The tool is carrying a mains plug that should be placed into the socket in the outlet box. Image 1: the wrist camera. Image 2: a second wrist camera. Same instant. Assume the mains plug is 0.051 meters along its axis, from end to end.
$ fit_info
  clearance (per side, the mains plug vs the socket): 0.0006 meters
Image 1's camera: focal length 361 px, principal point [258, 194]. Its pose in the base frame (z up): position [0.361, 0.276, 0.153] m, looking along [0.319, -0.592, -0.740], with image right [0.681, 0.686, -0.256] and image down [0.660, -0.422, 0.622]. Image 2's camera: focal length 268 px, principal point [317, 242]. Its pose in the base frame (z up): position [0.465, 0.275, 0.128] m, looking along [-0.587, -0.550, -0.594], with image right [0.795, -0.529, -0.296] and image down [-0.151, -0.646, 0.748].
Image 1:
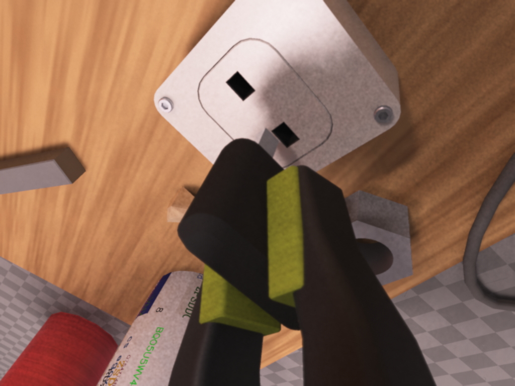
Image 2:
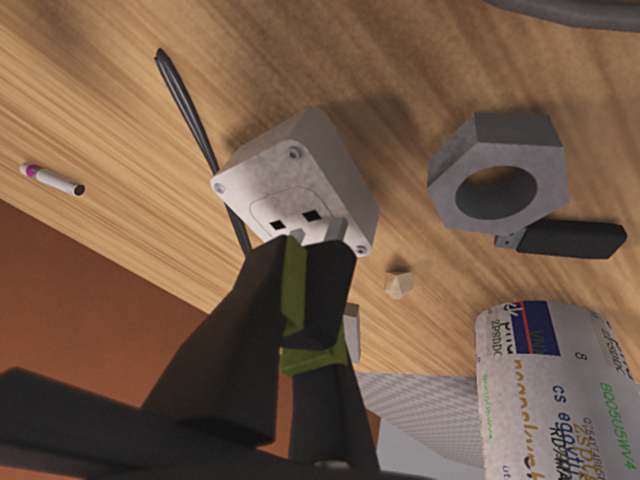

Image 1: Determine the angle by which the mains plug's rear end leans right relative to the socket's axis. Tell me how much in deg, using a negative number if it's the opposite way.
1

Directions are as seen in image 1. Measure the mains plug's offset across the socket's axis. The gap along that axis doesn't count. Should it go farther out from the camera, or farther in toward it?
Farther in toward the camera, 8.3 mm.

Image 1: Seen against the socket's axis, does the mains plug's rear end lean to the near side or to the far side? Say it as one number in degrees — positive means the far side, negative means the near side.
0
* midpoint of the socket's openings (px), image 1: [263, 111]
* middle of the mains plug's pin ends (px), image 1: [290, 159]
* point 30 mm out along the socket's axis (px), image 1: [236, 161]
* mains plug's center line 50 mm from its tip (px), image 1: [253, 281]
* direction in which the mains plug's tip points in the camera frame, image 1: [0.24, -0.63, 0.74]
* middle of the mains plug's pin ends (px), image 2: [318, 226]
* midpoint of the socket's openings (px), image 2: [293, 220]
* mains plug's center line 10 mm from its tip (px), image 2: [311, 243]
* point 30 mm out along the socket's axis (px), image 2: [268, 271]
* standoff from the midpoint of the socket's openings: 7.3 mm
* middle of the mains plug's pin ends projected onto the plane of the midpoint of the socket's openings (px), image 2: [323, 214]
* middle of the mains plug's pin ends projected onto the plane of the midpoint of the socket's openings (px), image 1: [294, 148]
